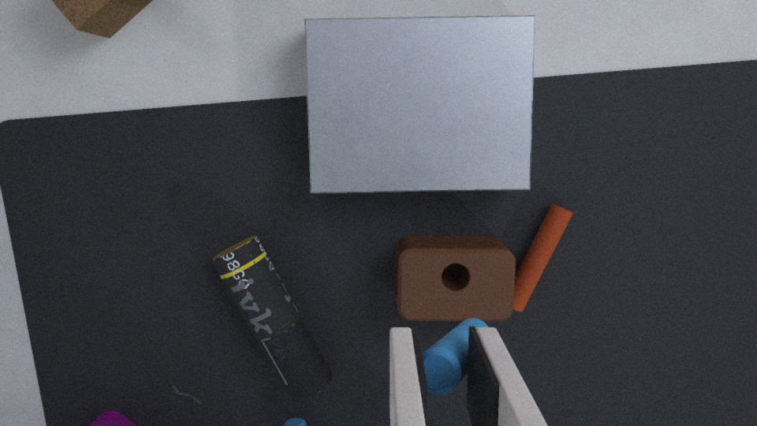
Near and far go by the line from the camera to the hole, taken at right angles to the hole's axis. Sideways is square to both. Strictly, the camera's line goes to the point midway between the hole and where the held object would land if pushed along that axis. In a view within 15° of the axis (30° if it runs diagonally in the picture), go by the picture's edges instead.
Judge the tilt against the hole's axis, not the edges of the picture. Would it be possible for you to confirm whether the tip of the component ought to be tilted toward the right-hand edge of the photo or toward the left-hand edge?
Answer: It ought to be tilted toward the left-hand edge.
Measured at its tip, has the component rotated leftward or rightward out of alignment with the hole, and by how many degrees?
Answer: Rightward, 12°
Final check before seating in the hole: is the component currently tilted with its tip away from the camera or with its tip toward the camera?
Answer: It is tilted with its tip 18° away from the camera.
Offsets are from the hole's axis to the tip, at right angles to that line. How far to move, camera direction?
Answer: 5 mm toward the camera.
